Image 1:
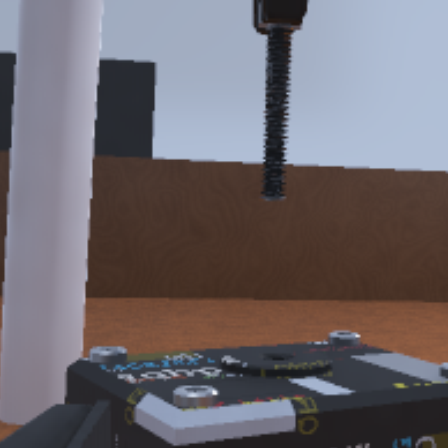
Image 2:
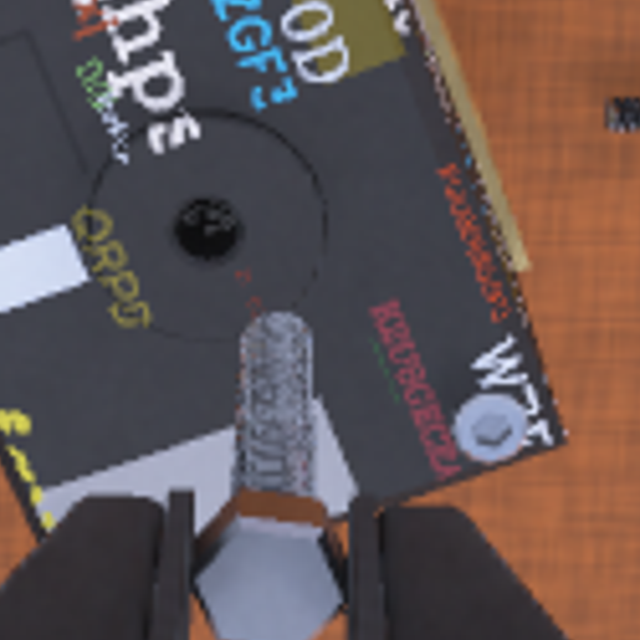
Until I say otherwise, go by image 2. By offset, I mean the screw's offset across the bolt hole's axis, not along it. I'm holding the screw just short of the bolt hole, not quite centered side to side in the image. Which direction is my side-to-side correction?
Leftward.

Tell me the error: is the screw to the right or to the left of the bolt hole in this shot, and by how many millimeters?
To the right, 6.0 millimeters

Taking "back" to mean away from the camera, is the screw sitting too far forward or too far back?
too far forward
